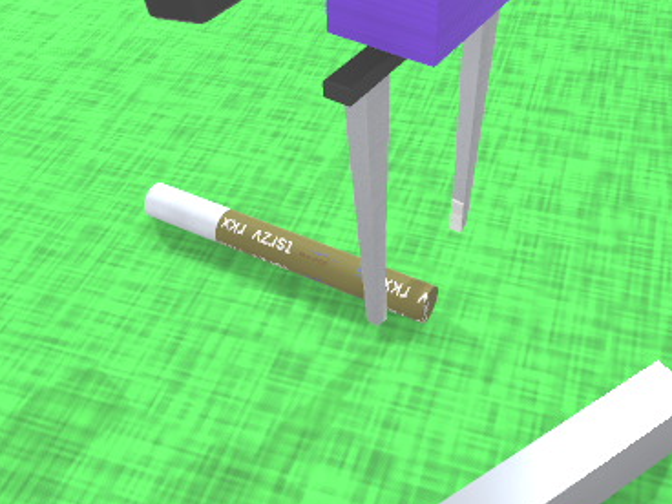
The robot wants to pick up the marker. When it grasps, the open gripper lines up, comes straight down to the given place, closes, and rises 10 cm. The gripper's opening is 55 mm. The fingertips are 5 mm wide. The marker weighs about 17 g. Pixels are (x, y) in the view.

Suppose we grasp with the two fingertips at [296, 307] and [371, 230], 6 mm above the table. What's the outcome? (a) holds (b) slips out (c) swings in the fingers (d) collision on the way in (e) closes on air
a
